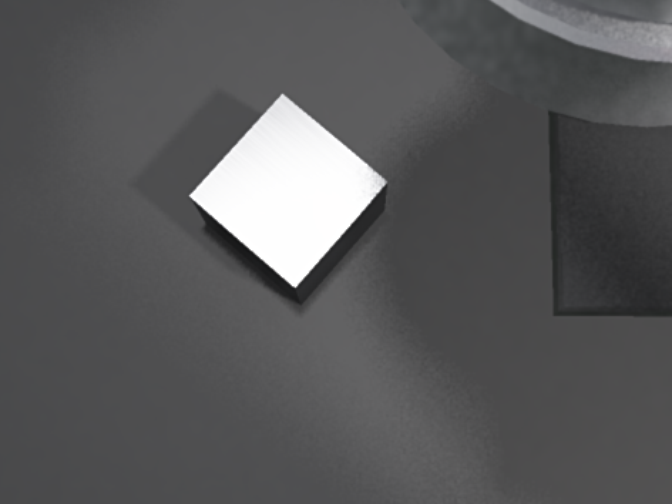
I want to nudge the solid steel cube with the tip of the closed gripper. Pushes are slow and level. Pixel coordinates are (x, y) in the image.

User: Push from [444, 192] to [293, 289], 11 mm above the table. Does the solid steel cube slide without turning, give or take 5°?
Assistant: No
